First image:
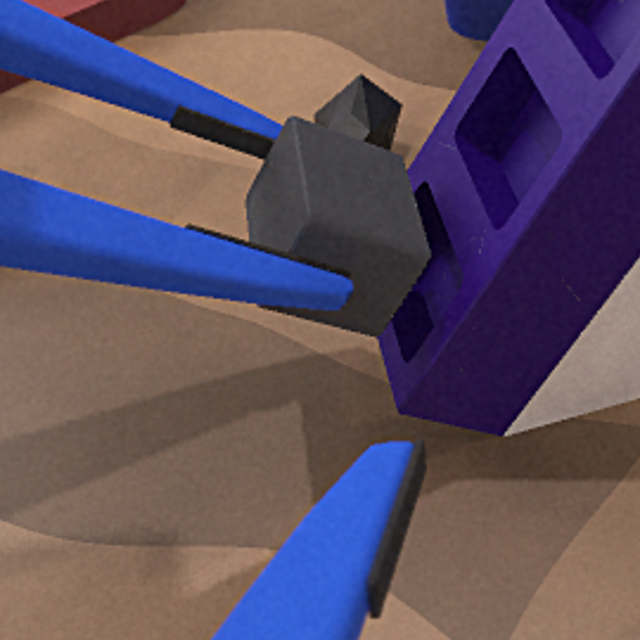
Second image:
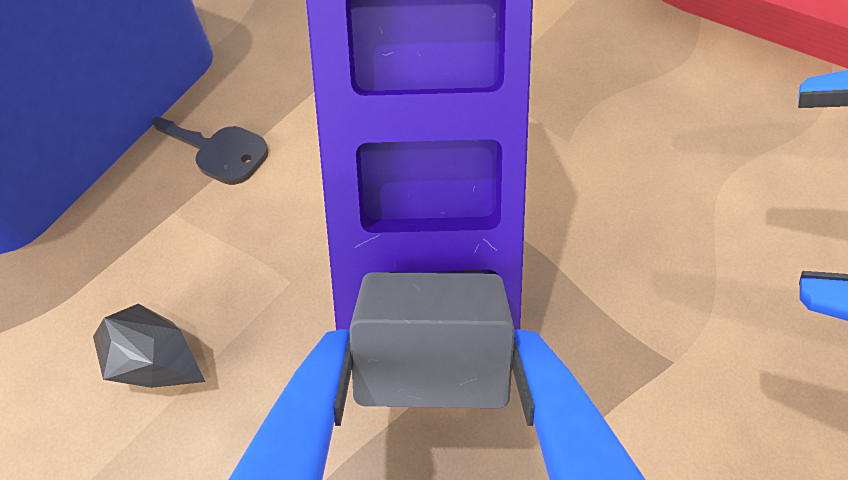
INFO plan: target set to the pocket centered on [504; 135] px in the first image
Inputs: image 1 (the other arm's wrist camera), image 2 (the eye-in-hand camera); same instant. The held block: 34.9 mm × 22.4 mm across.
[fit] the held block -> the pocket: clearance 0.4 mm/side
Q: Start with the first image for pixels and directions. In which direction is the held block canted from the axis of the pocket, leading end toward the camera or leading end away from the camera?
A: toward
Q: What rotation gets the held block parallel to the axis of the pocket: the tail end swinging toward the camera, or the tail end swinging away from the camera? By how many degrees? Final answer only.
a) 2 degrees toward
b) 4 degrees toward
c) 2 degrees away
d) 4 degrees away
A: a
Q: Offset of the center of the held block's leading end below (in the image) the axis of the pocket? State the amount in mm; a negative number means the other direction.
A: 27
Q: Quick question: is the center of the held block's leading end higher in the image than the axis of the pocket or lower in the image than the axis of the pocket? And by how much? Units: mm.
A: lower, 27 mm
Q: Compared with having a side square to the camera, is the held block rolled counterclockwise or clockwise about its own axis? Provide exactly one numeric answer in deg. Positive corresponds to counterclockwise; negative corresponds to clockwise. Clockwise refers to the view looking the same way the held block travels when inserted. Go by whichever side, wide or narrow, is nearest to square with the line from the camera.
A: -32
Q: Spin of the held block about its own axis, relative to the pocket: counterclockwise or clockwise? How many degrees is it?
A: clockwise, 2 degrees
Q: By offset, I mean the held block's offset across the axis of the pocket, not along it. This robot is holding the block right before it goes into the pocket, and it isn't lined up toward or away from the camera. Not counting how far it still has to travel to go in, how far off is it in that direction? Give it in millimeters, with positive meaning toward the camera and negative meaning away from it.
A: -14 mm
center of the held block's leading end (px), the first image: (390, 243)
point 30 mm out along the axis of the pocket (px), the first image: (362, 74)
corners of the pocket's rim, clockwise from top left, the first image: (510, 41), (566, 136), (496, 236), (451, 134)
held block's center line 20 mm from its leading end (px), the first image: (293, 213)
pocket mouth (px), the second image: (429, 187)
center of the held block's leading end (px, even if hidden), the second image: (432, 312)
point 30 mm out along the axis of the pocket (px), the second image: (432, 227)
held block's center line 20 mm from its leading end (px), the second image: (431, 356)
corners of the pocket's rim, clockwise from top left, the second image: (354, 142), (502, 138), (500, 229), (361, 233)
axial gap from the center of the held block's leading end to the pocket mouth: 8 mm
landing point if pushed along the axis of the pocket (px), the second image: (431, 298)
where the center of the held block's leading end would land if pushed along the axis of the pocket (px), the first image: (424, 254)
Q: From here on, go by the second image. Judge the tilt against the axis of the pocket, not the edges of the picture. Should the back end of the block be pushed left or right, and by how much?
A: Right, 2°
